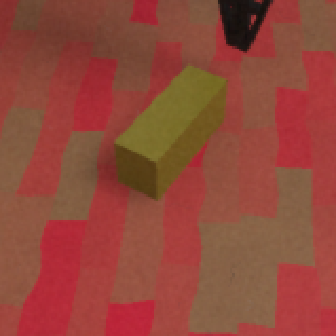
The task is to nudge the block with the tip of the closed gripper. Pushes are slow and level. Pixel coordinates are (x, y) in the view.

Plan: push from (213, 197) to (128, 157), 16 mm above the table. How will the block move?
It slides, and turns clockwise by about 35° (seen from above).

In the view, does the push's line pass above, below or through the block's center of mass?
Below it

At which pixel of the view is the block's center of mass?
(173, 130)

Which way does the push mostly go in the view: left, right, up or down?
left
